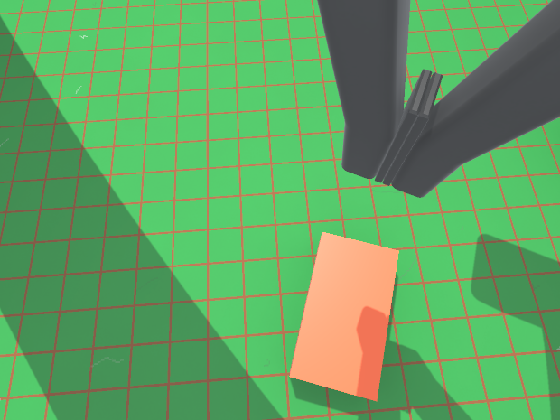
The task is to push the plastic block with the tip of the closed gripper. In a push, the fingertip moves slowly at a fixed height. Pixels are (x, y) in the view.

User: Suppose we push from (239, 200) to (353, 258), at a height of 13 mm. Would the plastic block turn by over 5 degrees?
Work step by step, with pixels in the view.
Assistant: In the view, it goes mostly right.
The center of mass is at (344, 312).
The push's line passes above the center of mass.
Pushing right, above the center of mass, turns it clockwise.
Answer: Yes.
